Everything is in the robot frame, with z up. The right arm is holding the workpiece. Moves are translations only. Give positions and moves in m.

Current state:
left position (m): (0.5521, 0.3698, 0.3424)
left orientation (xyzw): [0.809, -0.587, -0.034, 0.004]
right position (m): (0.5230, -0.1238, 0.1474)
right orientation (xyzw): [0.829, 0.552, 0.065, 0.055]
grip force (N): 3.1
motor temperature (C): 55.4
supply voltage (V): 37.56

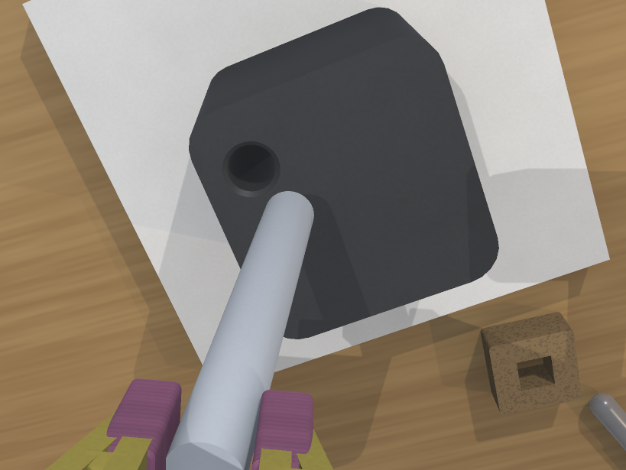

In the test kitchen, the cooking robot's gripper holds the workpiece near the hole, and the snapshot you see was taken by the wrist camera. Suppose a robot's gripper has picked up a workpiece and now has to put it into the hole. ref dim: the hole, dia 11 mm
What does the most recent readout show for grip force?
3.1 N
